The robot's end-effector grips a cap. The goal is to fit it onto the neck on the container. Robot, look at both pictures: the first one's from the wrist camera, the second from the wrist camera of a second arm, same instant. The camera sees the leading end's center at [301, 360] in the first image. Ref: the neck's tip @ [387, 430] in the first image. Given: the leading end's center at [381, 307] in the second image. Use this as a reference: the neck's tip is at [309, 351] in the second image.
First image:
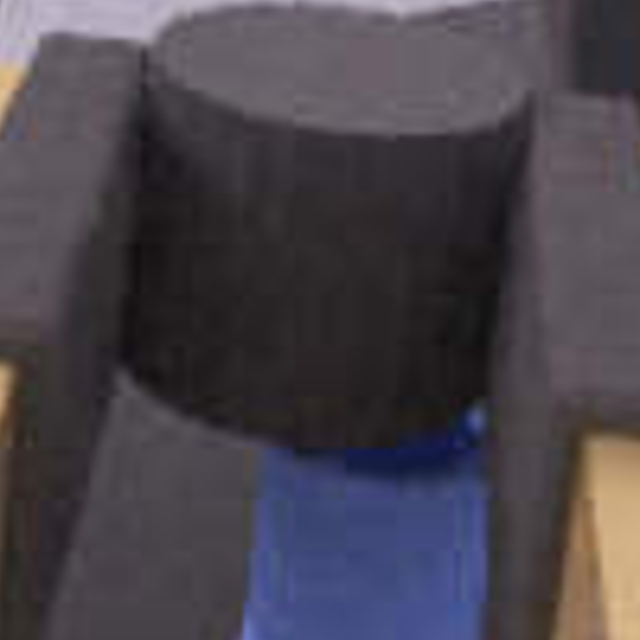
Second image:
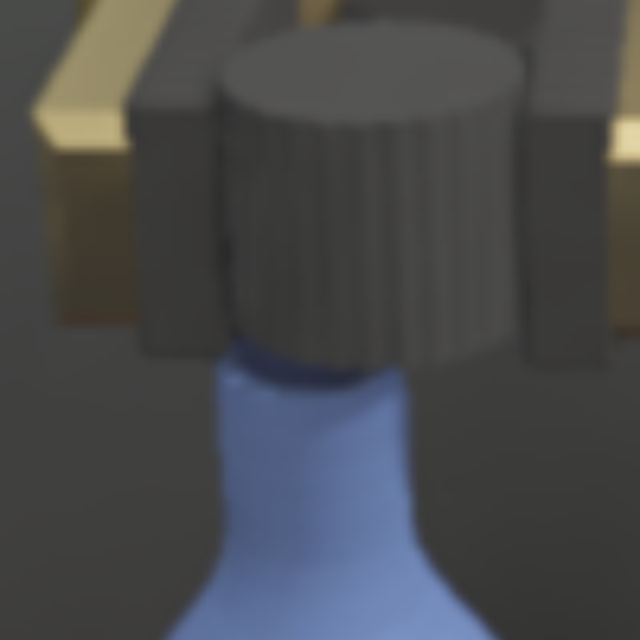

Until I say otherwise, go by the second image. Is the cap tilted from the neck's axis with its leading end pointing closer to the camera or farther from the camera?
Closer
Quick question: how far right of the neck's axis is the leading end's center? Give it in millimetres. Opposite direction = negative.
4
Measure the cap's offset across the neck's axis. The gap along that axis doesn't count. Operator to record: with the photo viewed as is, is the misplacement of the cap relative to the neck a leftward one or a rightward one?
Rightward
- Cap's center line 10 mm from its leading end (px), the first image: [328, 160]
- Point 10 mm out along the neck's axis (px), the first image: [413, 230]
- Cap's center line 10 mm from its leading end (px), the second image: [375, 147]
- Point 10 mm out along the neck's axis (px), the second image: [302, 197]
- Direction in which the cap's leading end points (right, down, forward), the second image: [0.02, 0.90, 0.44]
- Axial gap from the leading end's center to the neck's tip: 3 mm
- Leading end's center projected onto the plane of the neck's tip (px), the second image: [383, 352]
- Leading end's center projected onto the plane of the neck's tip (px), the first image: [294, 420]
